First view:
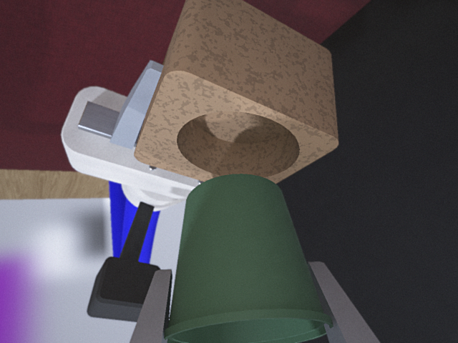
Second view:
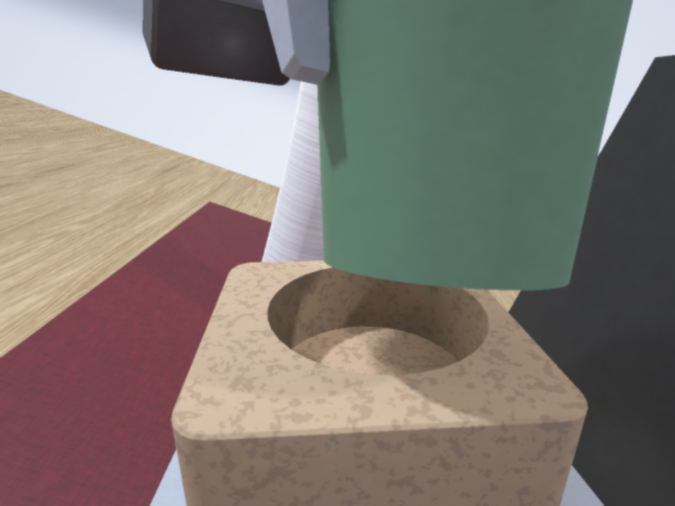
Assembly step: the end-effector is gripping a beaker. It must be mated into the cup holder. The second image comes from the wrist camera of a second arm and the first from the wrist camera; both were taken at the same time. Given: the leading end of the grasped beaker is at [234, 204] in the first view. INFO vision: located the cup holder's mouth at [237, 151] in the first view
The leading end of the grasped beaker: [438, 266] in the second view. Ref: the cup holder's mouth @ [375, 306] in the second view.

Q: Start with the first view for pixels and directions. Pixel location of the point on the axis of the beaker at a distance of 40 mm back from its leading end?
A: [244, 306]

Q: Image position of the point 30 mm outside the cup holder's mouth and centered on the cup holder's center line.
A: [228, 224]

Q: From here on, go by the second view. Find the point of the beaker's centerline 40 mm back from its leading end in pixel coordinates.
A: [458, 29]

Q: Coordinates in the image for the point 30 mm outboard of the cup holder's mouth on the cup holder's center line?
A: [382, 171]

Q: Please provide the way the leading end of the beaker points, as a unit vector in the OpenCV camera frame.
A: [-0.06, 0.99, 0.11]

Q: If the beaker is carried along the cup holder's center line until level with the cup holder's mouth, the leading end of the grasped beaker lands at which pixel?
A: [430, 342]

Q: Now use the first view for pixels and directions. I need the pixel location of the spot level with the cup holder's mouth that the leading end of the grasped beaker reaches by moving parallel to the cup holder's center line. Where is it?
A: [238, 171]

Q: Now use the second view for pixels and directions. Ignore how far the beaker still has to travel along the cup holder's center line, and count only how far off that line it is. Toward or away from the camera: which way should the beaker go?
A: Away from the camera

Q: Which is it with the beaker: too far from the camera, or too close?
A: Too close to the camera, 12.1 mm.

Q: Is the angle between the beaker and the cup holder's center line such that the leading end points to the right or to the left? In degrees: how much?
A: 0 deg

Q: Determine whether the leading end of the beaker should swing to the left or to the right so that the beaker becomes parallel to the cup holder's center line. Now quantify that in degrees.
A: 0 deg

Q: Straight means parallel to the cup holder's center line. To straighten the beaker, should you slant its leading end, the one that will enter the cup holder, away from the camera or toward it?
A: away

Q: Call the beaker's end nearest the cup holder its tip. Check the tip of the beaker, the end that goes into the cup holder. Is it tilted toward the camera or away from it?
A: Toward the camera

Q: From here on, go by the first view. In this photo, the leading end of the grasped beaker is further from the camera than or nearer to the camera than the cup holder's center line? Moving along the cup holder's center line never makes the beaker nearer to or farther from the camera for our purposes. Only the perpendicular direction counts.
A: further

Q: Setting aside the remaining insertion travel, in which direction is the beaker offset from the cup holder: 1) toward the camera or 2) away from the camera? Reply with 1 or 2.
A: 2

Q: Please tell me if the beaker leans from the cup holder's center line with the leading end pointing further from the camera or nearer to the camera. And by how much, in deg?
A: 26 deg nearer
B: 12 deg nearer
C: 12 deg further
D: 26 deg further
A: C
